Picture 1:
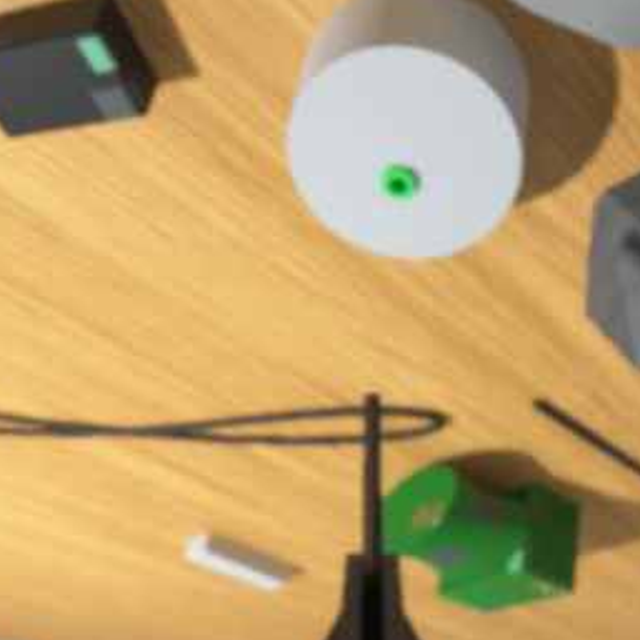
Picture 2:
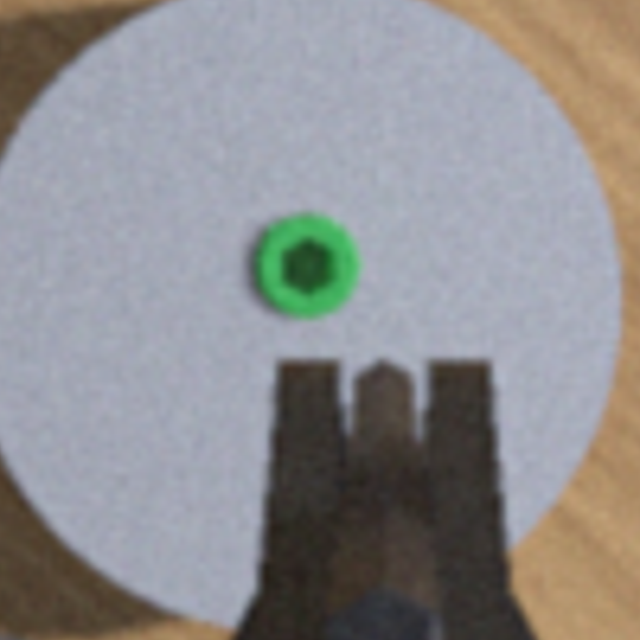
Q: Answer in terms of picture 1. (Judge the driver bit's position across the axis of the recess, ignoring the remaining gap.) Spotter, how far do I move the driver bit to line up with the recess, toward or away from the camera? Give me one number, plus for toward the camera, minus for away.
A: -3.9 mm
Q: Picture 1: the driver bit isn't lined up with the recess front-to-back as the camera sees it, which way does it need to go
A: back, away from the camera
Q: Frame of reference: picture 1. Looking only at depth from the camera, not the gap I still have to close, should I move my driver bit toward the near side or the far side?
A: Toward the far side.
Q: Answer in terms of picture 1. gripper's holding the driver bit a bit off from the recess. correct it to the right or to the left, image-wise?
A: to the left
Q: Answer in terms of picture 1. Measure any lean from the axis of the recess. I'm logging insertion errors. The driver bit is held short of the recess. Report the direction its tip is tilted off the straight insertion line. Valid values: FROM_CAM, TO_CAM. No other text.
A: FROM_CAM
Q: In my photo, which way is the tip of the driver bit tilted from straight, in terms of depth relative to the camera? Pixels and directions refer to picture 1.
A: Away from the camera
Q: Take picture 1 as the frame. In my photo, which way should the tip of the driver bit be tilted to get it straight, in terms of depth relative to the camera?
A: Toward the camera
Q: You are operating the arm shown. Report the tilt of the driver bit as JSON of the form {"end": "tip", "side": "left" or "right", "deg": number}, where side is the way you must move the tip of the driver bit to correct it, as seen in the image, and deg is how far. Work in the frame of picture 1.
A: {"end": "tip", "side": "right", "deg": 9}
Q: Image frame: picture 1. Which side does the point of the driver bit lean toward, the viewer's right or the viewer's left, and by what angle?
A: The viewer's left, 9°
